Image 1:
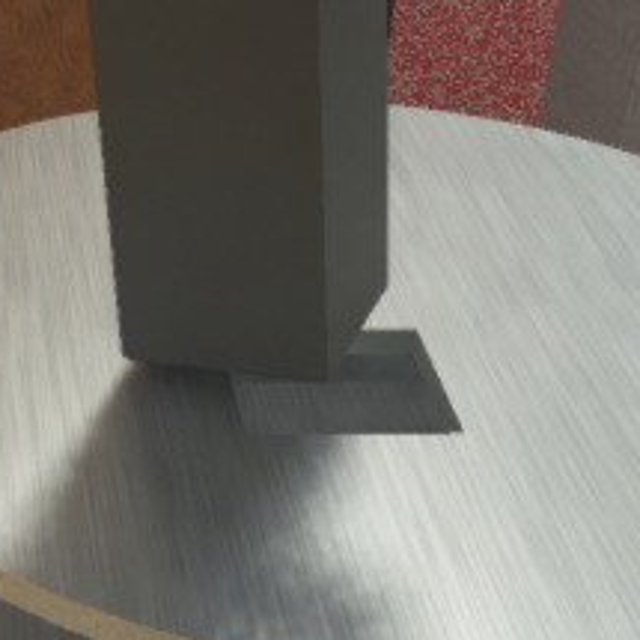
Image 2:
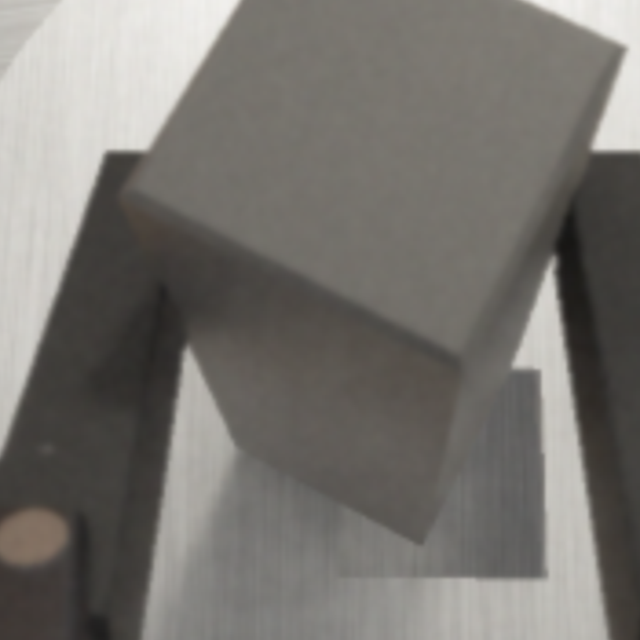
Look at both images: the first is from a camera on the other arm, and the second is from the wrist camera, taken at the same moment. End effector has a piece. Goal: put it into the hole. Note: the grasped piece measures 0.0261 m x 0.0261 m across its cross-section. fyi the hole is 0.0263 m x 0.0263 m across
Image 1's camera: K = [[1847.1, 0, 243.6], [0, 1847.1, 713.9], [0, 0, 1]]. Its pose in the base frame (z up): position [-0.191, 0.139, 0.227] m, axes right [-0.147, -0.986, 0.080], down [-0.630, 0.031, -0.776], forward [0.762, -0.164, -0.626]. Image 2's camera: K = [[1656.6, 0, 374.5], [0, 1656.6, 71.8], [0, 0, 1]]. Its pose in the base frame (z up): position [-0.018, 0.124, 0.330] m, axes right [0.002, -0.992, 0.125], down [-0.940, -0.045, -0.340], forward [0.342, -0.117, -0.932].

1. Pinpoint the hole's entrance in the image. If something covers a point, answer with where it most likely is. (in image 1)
[336, 379]

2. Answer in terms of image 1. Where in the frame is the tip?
[258, 327]

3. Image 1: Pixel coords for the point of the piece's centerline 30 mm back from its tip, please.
[246, 87]

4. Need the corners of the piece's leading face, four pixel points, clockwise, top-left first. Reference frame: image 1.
[200, 276], [380, 294], [323, 383], [131, 360]

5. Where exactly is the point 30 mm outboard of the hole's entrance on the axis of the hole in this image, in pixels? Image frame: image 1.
[366, 143]

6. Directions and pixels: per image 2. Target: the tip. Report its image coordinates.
[376, 403]

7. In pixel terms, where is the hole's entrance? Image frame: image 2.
[442, 470]

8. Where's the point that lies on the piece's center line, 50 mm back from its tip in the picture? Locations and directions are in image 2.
[377, 306]

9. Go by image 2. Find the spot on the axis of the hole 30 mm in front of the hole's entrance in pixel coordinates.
[487, 438]

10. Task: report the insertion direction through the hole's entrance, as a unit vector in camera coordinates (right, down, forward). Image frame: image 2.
[-0.12, 0.34, 0.93]

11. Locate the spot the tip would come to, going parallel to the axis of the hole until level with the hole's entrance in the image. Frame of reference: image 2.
[373, 407]

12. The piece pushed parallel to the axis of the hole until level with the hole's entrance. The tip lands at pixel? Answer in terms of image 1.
[256, 349]

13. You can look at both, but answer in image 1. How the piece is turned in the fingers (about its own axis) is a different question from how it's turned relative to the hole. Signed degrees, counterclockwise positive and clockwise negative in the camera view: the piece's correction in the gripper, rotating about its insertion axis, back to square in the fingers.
28°

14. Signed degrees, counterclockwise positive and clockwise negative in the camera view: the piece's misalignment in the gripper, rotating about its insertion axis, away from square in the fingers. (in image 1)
-28°

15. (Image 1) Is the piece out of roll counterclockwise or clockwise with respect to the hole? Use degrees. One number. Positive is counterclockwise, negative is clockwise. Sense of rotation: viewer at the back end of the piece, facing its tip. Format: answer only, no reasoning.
-28

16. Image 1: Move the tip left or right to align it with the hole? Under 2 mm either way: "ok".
Right

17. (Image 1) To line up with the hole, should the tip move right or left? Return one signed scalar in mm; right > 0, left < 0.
10

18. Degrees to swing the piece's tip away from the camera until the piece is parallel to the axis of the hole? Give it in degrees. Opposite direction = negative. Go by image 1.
0

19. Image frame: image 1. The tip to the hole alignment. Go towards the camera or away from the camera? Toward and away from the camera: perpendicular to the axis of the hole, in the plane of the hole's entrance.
Towards

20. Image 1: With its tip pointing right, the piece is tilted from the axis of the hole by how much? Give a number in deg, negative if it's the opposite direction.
7

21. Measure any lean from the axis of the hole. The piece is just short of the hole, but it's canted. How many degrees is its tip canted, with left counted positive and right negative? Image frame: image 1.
-7°

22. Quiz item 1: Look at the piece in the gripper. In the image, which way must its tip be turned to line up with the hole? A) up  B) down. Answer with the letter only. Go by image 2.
A

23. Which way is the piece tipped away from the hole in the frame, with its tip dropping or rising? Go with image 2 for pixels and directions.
dropping

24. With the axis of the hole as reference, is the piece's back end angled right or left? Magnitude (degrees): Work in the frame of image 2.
Left, 7 degrees

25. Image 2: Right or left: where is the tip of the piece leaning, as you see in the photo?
right
